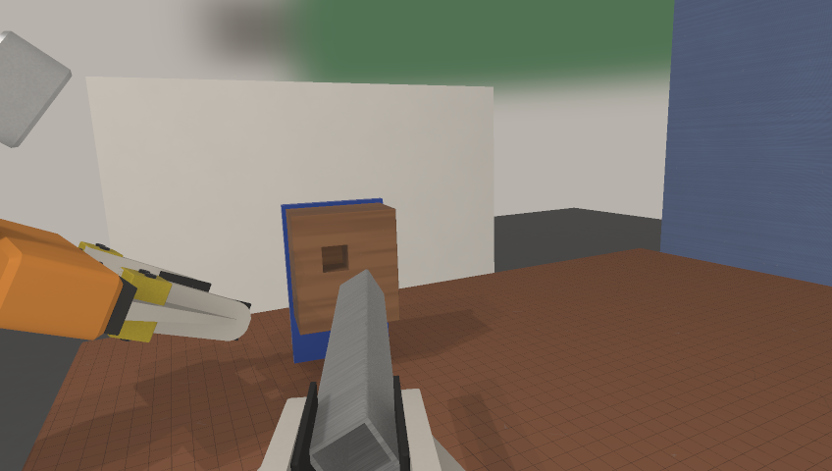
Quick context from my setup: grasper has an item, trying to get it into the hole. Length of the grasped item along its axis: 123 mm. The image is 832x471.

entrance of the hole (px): (335, 258)
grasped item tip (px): (362, 290)
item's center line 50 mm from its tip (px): (360, 331)
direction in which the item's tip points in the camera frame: [-0.10, -0.17, 0.98]
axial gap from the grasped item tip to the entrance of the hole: 71 mm
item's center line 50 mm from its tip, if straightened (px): (393, 328)
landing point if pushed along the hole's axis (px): (335, 258)
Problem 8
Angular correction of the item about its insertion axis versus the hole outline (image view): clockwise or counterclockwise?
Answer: clockwise
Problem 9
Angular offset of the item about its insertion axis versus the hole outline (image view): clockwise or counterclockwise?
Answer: counterclockwise
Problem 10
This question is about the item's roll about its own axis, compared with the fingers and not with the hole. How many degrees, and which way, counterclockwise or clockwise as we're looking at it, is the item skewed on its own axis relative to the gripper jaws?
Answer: 29 degrees counterclockwise
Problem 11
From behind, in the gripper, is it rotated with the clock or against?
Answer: against
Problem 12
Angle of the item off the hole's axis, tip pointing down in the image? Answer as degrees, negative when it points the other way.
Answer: 0
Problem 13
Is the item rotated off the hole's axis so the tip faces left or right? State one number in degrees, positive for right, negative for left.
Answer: 13
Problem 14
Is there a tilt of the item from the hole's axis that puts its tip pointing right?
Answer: yes
